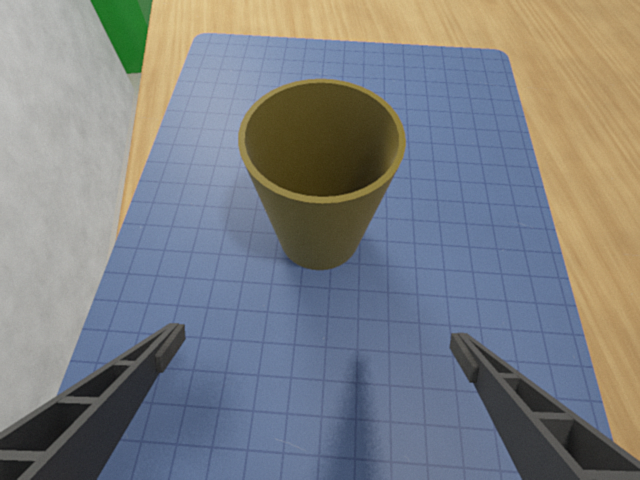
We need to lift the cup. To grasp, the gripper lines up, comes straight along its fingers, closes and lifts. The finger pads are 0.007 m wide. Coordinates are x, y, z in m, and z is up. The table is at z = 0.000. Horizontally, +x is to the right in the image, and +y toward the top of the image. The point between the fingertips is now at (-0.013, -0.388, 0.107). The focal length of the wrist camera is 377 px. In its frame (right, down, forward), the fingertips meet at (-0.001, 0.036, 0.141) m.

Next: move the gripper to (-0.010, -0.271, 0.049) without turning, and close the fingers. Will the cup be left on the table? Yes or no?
No

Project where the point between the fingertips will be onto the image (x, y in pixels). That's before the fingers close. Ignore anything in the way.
(322, 181)

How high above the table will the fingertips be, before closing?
0.049 m

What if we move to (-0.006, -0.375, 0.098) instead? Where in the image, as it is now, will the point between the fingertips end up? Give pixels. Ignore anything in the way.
(335, 308)

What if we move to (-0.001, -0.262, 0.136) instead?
(343, 51)
